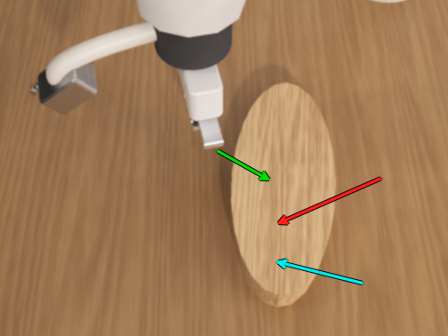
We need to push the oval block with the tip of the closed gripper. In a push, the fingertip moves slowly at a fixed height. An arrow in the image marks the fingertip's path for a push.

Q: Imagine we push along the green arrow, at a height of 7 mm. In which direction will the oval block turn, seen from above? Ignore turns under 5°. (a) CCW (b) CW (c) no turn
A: c
